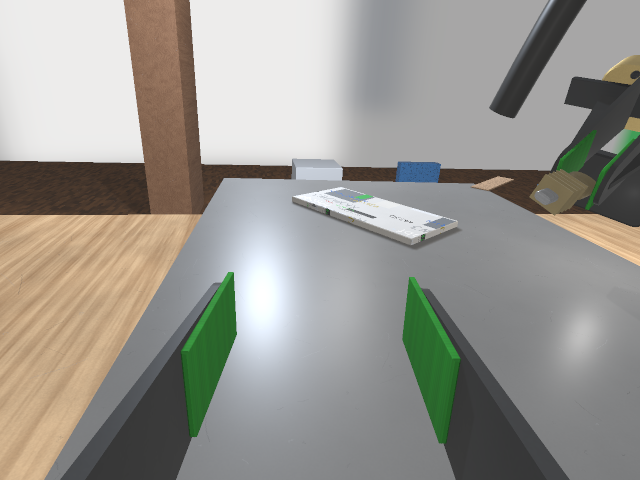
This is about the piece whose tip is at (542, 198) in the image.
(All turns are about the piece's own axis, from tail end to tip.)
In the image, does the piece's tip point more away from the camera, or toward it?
Toward
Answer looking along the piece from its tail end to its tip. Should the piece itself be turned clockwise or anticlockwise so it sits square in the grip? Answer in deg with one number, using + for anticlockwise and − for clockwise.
-14
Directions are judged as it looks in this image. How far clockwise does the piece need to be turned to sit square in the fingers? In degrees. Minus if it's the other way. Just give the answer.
-14
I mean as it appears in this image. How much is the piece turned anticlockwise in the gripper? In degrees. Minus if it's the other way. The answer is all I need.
-14
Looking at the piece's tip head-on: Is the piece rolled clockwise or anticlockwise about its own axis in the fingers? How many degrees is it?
14 degrees clockwise
